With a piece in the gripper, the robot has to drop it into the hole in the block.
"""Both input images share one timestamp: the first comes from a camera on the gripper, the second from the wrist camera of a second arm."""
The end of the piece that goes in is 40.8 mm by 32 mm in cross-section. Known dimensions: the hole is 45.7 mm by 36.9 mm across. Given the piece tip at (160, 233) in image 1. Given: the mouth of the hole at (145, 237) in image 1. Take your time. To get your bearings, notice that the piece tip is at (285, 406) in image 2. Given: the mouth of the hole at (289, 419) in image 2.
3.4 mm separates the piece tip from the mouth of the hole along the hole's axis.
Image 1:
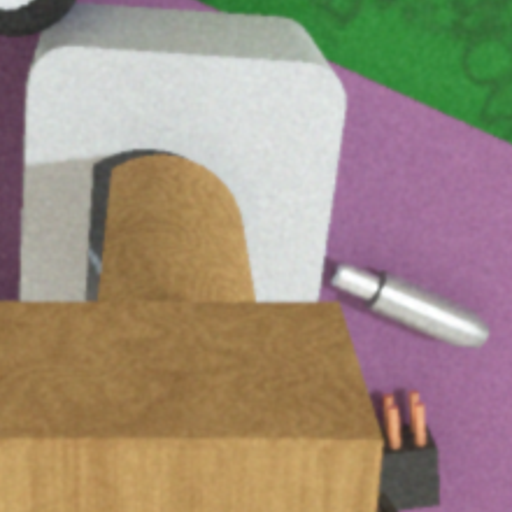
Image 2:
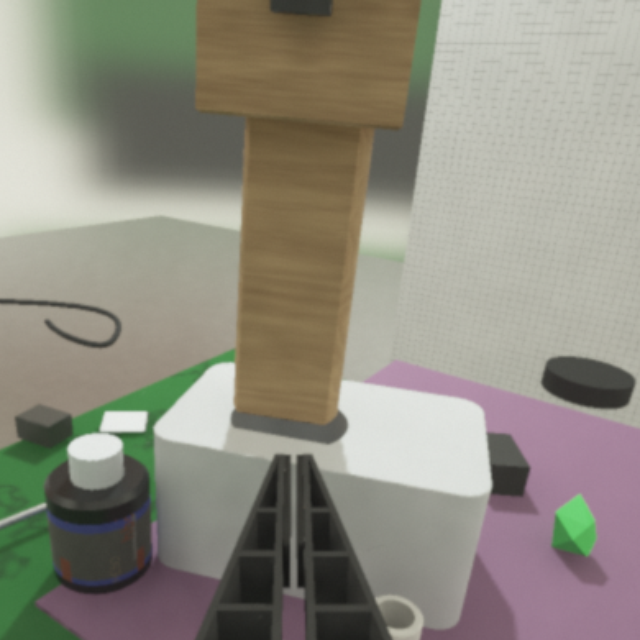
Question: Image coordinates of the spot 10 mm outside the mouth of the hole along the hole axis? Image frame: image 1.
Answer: (145, 252)
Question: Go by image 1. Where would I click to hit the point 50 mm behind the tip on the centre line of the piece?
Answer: (160, 319)
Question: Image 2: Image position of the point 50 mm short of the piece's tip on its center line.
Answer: (296, 281)
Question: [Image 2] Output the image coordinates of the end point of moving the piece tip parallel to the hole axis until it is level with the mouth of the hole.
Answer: (285, 414)
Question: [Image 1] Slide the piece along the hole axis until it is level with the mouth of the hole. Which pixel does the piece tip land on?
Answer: (160, 228)
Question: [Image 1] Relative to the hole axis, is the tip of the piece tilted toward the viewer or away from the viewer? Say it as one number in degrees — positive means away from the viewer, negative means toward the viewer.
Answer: -1
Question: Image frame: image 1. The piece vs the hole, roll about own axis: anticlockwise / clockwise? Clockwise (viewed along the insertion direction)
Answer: anticlockwise
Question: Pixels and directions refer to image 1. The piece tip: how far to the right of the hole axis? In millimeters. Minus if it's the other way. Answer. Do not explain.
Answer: 3.8
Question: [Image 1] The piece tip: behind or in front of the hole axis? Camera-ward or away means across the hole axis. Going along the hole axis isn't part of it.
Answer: in front
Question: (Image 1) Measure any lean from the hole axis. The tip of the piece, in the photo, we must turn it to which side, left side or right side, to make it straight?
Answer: left
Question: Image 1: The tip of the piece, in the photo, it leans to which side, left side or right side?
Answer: right
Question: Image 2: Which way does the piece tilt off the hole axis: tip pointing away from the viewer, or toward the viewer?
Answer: away
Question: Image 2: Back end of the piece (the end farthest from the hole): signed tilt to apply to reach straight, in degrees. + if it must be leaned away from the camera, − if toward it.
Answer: 2°
